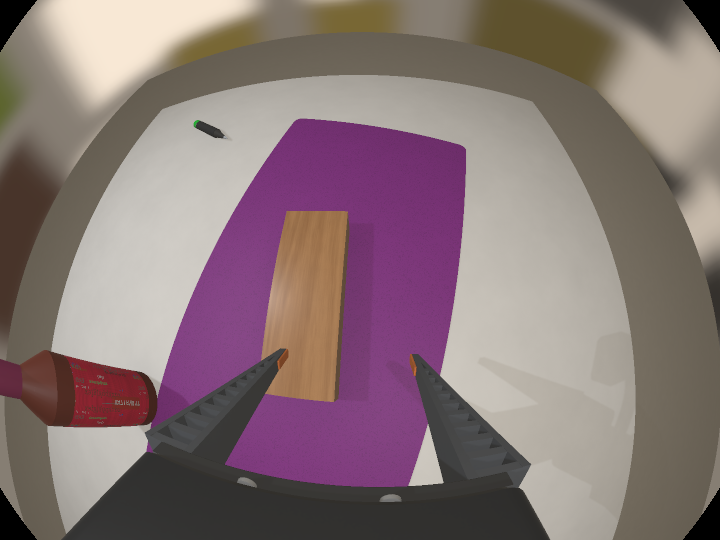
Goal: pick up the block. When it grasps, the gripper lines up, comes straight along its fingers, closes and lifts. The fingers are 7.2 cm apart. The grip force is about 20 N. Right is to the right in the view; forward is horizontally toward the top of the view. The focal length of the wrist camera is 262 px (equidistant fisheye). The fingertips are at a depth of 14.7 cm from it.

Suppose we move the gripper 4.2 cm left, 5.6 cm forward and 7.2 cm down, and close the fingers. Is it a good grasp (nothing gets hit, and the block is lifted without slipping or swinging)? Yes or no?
Yes
